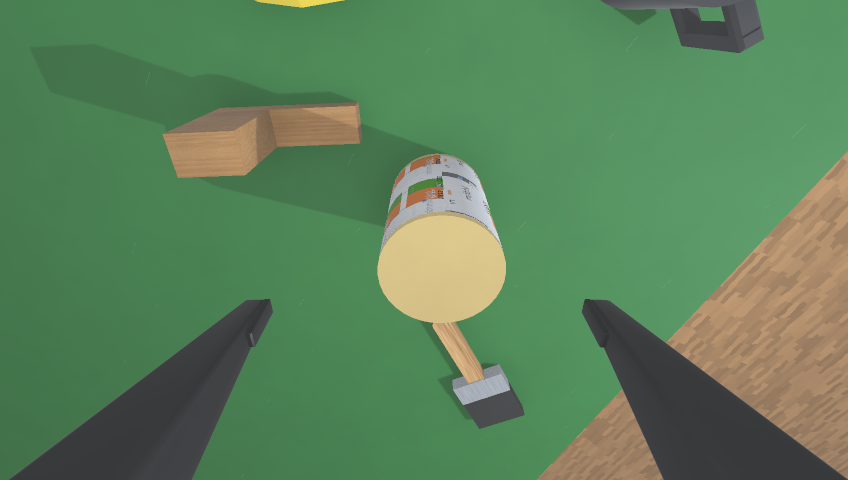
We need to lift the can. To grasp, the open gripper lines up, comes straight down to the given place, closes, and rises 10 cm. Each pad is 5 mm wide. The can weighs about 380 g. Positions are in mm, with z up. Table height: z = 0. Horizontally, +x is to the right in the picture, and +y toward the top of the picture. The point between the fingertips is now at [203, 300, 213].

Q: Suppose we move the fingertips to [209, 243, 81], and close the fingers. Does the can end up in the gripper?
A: Yes

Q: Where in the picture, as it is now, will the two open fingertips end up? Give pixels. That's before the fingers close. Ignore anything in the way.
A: [367, 247] and [506, 247]

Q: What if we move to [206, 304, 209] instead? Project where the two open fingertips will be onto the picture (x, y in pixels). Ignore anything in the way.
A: [286, 286] and [593, 286]

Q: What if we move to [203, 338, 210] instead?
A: [247, 176] and [608, 175]

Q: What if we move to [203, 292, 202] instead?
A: [287, 304] and [567, 304]

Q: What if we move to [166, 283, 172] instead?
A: [222, 274] and [447, 274]
